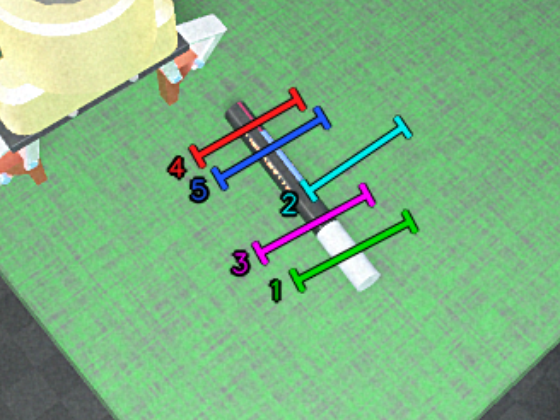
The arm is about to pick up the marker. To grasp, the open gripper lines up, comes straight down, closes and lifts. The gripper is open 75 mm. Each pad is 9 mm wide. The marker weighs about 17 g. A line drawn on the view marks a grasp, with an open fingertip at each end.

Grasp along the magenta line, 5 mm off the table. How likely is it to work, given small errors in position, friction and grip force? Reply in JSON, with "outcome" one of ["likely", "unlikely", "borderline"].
{"outcome": "likely"}
